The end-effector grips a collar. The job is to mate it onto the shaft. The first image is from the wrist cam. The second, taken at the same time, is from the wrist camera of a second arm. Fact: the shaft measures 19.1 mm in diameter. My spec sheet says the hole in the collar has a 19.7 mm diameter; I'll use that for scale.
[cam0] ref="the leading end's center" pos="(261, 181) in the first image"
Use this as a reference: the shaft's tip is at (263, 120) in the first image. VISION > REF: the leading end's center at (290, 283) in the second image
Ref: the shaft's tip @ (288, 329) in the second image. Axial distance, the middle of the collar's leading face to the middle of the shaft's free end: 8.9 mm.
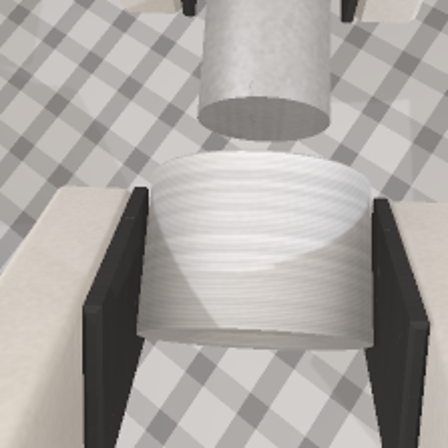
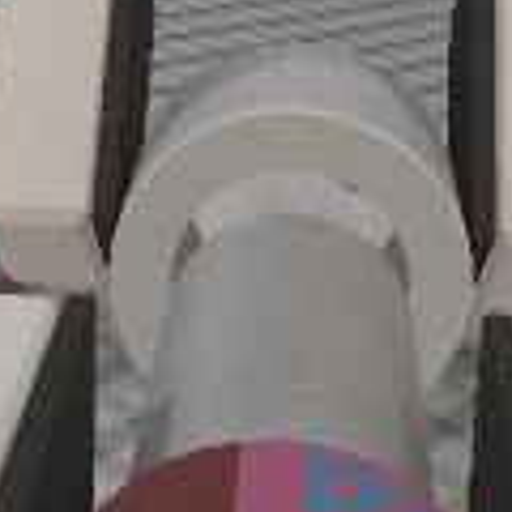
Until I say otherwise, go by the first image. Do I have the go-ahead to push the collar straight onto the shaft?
Yes. It's lined up and straight, so slide it straight on.
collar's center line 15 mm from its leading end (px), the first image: (256, 294)
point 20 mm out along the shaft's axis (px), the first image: (257, 263)
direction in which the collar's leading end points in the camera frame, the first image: [0.05, -0.91, 0.42]
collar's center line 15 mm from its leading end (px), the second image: (293, 218)
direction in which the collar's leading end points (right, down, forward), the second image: [-0.03, 0.25, -0.97]
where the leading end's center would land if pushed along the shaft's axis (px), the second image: (288, 329)
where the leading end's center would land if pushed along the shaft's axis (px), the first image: (263, 120)
